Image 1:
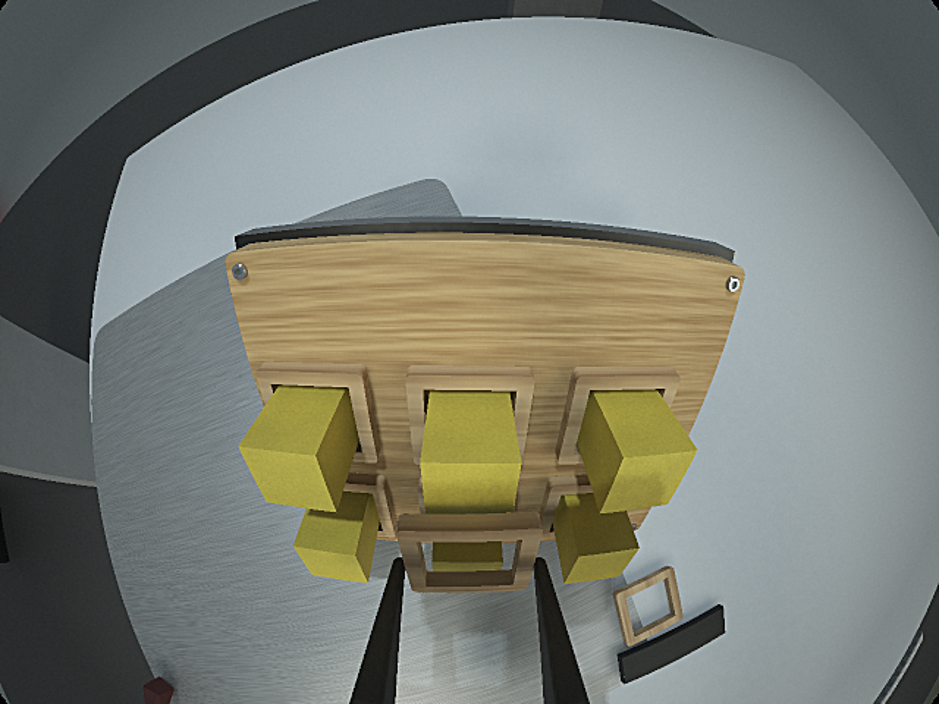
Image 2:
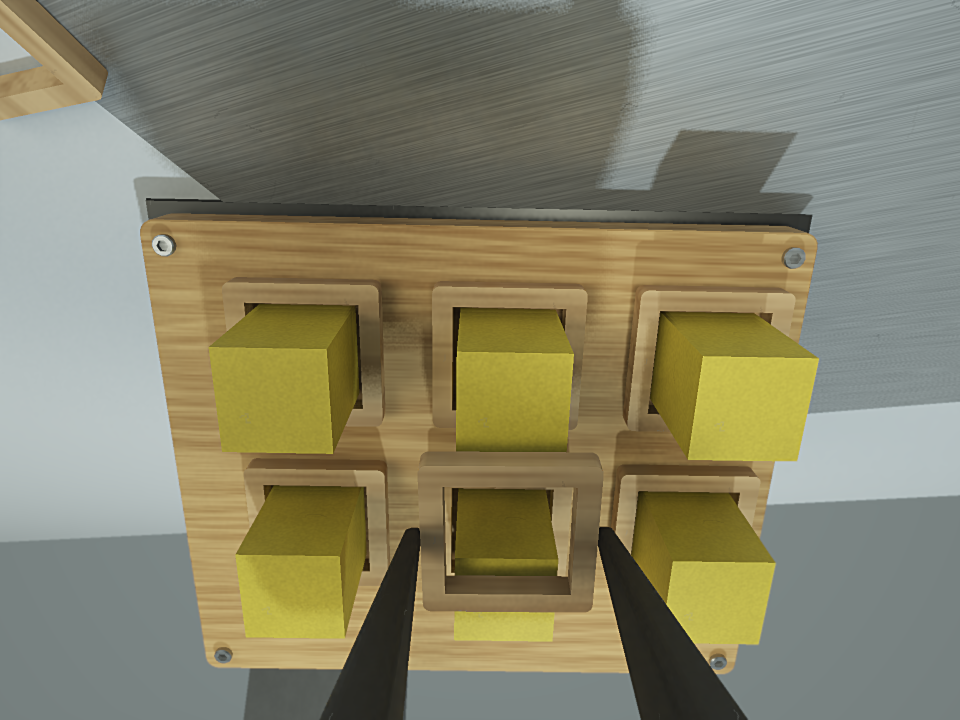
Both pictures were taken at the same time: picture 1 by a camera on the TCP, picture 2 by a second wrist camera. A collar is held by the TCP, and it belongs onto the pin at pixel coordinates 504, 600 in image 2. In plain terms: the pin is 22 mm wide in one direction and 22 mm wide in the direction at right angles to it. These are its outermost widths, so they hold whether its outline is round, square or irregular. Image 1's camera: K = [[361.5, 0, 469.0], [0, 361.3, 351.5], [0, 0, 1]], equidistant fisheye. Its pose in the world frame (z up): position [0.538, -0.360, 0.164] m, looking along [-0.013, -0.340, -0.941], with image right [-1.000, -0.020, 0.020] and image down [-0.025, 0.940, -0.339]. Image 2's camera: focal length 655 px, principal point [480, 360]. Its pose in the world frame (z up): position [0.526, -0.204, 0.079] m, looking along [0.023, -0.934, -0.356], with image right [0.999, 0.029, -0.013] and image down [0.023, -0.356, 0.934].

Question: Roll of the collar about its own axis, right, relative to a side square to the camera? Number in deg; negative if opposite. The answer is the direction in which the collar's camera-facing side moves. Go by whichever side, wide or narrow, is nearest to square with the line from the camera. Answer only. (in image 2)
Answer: 3
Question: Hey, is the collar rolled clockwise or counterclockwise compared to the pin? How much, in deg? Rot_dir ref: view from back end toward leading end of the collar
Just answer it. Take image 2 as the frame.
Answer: 1 degree counterclockwise
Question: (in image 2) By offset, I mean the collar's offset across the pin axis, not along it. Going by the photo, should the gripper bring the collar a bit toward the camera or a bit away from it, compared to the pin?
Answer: A bit away from the camera, 21 mm.
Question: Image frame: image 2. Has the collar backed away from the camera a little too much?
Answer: No
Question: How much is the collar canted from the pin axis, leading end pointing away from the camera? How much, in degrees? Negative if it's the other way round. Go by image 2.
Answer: -2
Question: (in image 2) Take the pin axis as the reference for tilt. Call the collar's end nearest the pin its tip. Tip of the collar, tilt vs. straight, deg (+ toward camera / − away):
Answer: 2°
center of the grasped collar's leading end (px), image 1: [469, 550]
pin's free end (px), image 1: [469, 494]
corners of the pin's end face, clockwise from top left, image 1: [420, 462], [521, 463], [511, 519], [426, 519]
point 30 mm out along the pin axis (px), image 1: [471, 613]
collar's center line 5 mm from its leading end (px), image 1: [469, 565]
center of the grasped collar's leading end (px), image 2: [508, 525]
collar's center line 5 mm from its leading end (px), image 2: [508, 541]
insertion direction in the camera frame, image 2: [0.00, -0.34, 0.94]
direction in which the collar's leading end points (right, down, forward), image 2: [0.01, -0.38, 0.92]
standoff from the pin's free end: 3 mm
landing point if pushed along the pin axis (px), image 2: [507, 516]
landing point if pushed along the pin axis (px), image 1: [469, 540]
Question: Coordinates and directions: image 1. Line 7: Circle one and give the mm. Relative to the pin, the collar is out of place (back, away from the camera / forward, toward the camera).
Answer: Back, away from the camera, 21 mm
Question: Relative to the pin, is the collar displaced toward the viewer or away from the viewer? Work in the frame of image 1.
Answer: Away from the viewer
